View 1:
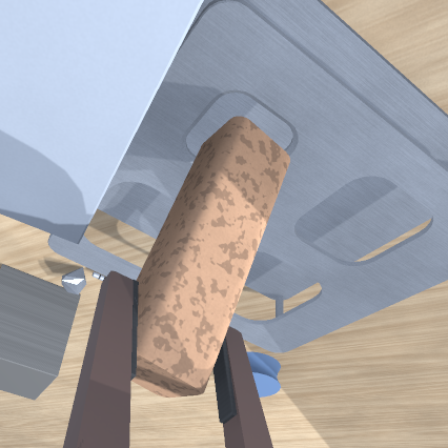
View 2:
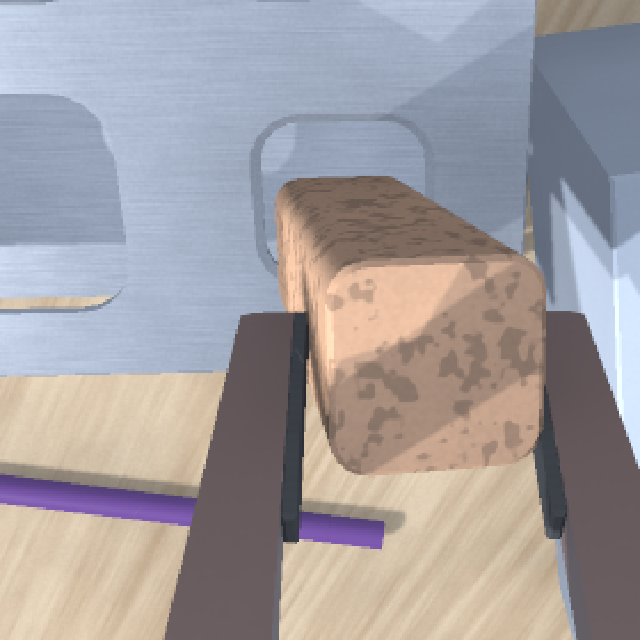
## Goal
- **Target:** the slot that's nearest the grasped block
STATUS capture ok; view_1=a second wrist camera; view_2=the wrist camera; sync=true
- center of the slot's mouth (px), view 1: (237, 143)
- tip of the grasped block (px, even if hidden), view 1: (244, 153)
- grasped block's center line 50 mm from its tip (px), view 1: (194, 271)
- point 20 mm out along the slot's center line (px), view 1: (234, 183)
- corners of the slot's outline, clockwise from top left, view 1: (230, 85), (302, 138), (243, 190), (176, 149)
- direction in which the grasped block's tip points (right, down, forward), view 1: [0.36, -0.84, 0.40]
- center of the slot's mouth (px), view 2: (344, 203)
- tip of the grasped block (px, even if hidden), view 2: (343, 243)
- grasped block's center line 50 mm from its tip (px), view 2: (387, 300)
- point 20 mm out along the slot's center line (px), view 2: (342, 242)
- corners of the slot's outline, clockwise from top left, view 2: (256, 124), (425, 122), (425, 277), (267, 280)
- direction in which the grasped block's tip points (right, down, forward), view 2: [-0.19, -0.25, 0.95]
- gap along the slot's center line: 9 mm
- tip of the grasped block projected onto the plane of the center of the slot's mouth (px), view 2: (344, 225)
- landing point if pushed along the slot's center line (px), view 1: (246, 135)
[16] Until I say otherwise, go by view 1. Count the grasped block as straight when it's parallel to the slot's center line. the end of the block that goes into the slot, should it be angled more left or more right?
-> left
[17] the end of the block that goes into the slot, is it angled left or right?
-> right
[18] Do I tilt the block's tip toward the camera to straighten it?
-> No.
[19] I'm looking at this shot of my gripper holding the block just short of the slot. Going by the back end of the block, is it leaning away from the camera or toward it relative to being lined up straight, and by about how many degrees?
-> Away from the camera, 5°
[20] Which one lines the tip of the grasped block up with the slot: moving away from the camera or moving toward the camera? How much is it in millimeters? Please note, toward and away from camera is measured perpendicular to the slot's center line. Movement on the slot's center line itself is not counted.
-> away, 4 mm
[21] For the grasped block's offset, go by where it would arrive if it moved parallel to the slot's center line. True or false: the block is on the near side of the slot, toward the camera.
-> True
